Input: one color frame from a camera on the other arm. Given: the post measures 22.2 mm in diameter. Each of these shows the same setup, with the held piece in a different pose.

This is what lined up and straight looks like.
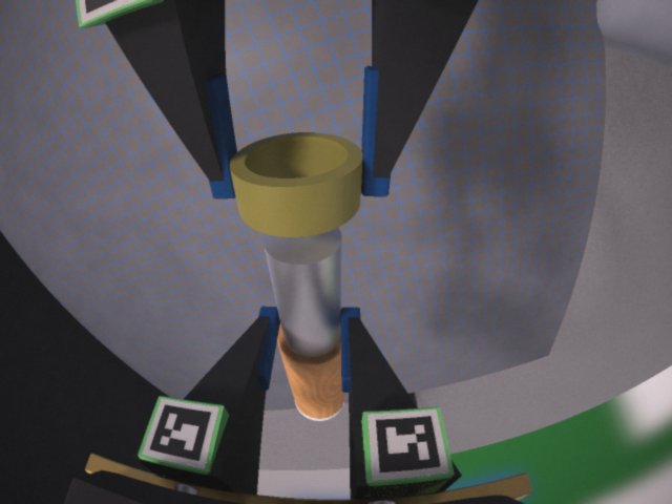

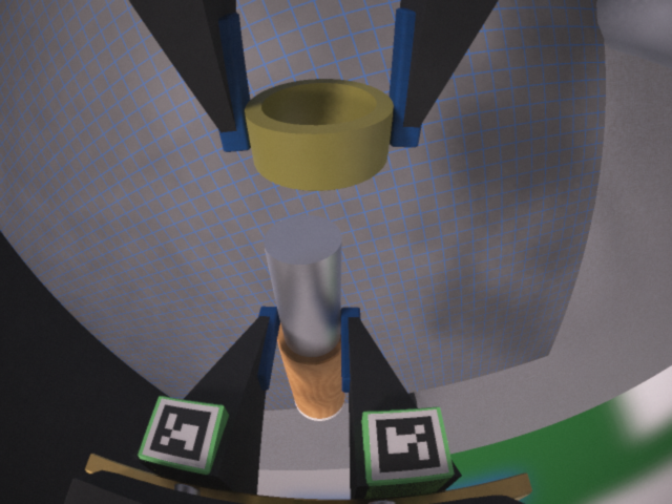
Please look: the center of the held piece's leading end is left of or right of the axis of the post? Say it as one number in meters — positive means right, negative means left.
0.0058
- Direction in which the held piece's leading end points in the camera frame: [0.00, 0.64, 0.77]

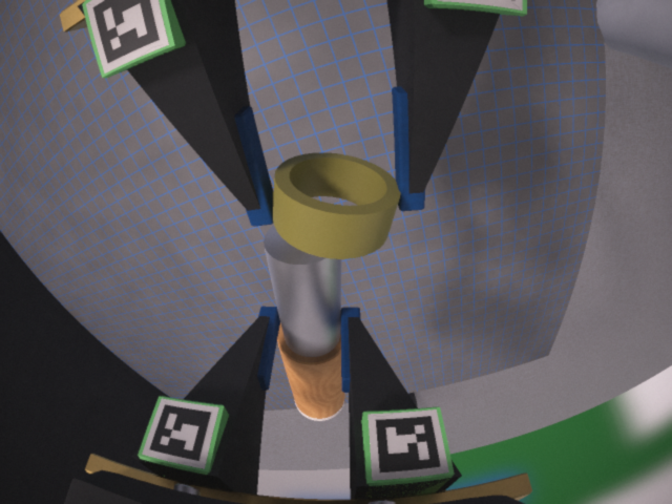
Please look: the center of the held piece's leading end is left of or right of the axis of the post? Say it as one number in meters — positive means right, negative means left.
0.0082
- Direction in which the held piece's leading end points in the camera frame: [-0.14, 0.74, 0.66]

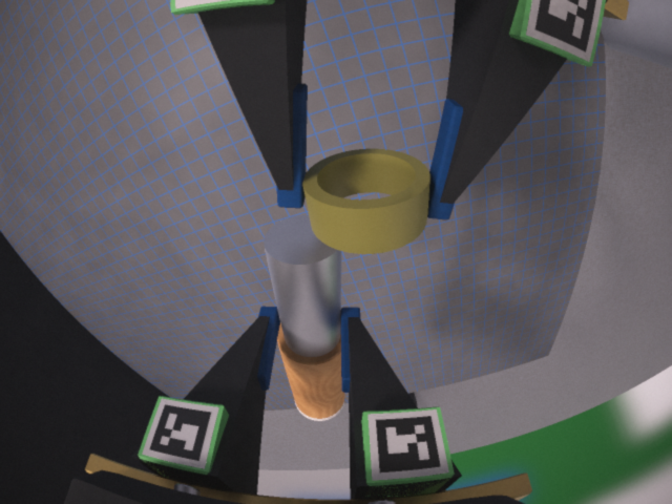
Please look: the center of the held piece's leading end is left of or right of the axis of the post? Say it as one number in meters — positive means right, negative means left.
0.0182
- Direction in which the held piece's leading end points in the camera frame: [0.11, 0.74, 0.67]

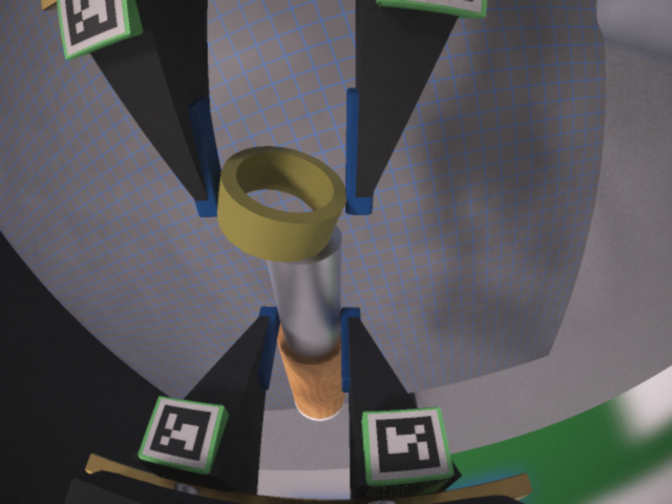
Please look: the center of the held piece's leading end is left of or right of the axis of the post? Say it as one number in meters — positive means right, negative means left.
-0.0068
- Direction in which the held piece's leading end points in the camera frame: [-0.32, 0.65, 0.69]

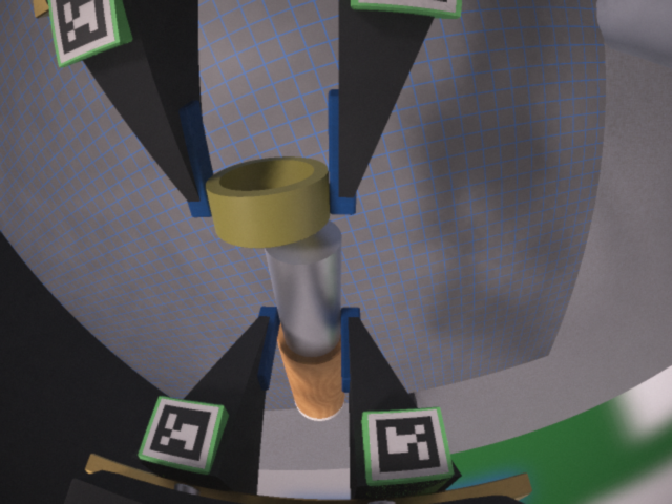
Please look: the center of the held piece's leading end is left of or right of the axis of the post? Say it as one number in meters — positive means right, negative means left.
-0.0077
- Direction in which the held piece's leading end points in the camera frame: [0.03, 0.84, 0.55]

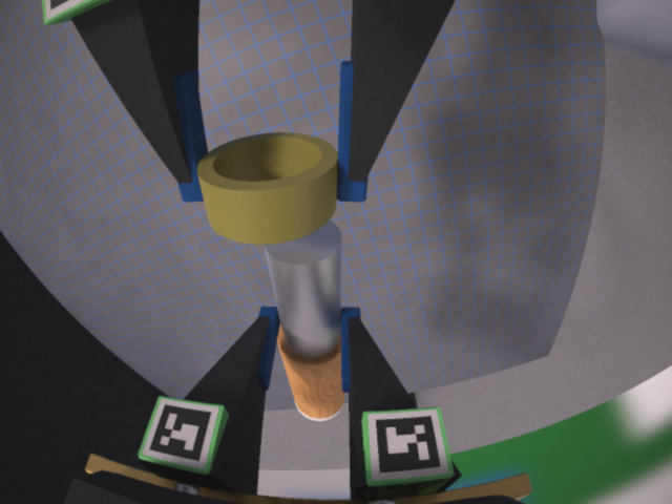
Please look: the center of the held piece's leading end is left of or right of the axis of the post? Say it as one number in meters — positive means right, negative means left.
-0.0070
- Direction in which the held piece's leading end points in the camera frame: [-0.03, 0.75, 0.66]
